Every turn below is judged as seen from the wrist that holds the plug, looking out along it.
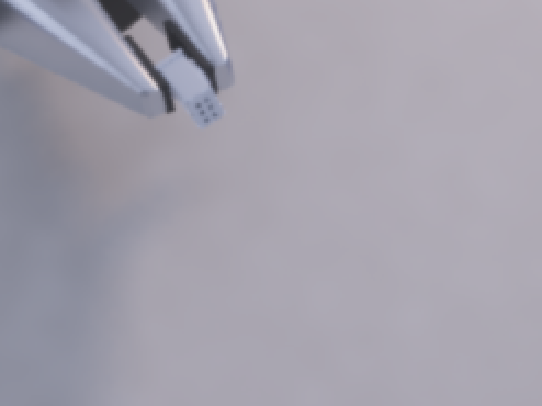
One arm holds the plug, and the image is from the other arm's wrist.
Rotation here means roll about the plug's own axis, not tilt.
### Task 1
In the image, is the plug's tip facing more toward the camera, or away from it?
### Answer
toward
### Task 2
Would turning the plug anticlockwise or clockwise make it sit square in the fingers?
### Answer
anticlockwise
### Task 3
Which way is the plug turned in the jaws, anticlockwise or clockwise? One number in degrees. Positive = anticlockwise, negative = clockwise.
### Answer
-14.6
